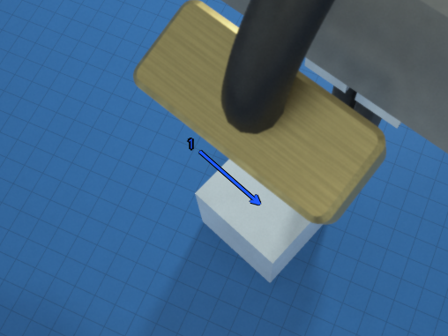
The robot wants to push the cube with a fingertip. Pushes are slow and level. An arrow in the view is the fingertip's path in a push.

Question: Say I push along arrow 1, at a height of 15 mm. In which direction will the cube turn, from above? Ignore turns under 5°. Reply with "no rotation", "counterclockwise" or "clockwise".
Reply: no rotation
